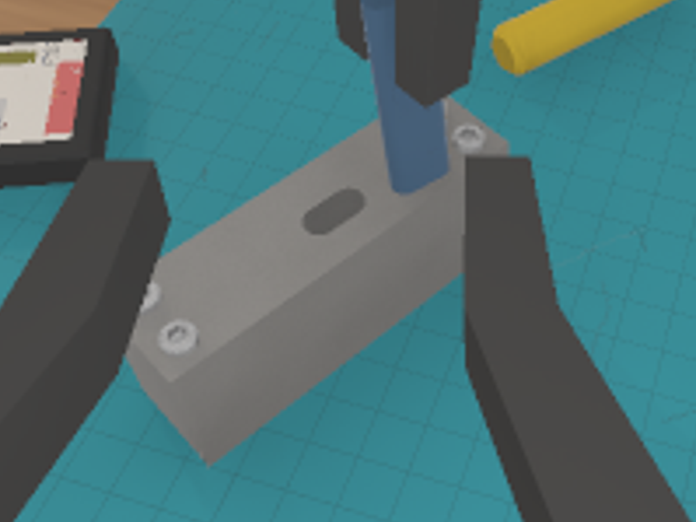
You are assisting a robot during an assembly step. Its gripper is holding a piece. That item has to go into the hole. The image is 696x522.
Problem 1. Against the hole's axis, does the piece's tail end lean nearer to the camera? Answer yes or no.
no
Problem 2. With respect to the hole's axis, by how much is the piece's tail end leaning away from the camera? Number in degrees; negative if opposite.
+5
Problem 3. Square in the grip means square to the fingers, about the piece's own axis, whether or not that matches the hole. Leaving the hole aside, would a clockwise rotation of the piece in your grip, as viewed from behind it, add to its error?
Yes
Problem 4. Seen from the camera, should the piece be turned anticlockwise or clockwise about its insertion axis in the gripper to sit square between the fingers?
Anticlockwise
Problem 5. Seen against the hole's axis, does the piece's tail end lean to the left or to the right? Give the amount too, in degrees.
2° left
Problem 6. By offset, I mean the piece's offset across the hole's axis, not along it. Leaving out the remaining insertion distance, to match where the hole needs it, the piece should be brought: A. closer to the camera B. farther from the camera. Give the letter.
A
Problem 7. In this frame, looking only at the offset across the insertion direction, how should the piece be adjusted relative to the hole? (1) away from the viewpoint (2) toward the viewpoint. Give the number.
2
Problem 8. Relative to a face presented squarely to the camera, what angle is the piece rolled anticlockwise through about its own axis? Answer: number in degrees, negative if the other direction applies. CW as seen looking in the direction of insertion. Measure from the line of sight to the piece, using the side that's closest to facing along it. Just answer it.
+29
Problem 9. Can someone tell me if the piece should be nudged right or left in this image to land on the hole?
It should be nudged left.
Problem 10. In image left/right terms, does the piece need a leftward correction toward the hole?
Yes
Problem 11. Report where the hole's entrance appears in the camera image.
[334, 211]
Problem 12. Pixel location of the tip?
[419, 175]
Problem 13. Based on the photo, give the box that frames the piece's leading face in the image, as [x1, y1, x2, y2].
[389, 156, 449, 194]
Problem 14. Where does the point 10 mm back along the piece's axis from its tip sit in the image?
[414, 135]
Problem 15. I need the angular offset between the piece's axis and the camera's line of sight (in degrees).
46
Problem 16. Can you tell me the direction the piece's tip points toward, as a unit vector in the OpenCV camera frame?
[0.02, 0.68, 0.73]
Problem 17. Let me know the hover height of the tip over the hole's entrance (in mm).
0
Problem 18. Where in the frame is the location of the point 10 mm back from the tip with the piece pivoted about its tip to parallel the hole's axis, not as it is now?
[417, 138]
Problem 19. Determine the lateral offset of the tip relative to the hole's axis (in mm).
17
